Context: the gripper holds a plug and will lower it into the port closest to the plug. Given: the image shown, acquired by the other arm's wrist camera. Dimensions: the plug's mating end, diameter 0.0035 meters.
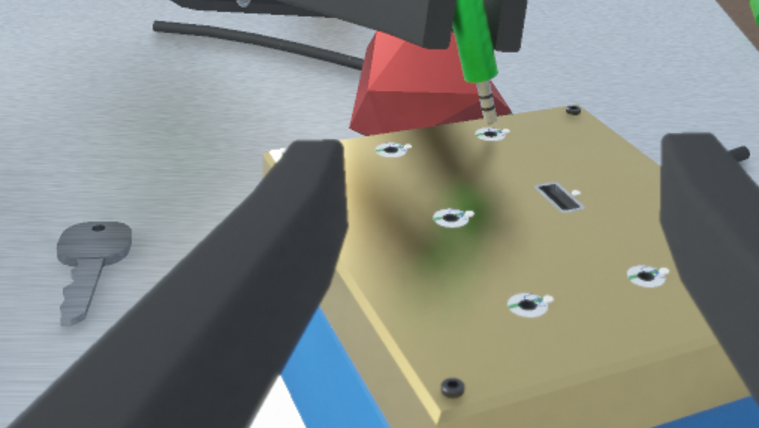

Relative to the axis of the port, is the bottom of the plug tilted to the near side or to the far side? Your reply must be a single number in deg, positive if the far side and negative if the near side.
+2

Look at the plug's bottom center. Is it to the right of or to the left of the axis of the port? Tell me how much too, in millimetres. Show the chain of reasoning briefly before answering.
Bottom at [491, 122], port at [490, 134]
Gap along the axis ≈ 3.5 mm
Pushed straight in, it lands at [490, 134]
Its miss has a component of 0.1 px left
Scale that way ≈ 3.73 px/mm
Offset = 0.1 / 3.73 = 0.0 mm
Answer: 0.0 mm

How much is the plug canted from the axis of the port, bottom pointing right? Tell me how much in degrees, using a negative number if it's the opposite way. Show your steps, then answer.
Bottom at [491, 122]
30 mm back along its center line: [469, 19]
If it were straight, that would be at [499, 16]
The difference has a component of 29.8 px left
At about 3.88 px/mm, that's 29.8 / 3.88 = 7.7 mm
Its top leans asin(7.7 / 30) = 15° that way, so its bottom points right
Answer: +15

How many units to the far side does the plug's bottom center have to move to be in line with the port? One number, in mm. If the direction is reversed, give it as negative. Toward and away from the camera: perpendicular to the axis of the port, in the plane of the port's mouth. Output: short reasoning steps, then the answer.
Bottom at [491, 122], port at [490, 134]
Gap along the axis ≈ 3.5 mm
Pushed straight in, it lands at [490, 134]
Its miss has a component of 0.1 px to the far side
Scale that way ≈ 1.62 px/mm
Offset = 0.1 / 1.62 = 0.1 mm
Answer: -0.1

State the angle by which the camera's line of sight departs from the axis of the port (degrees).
65°

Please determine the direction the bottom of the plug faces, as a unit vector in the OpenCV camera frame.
[0.19, 0.92, 0.34]
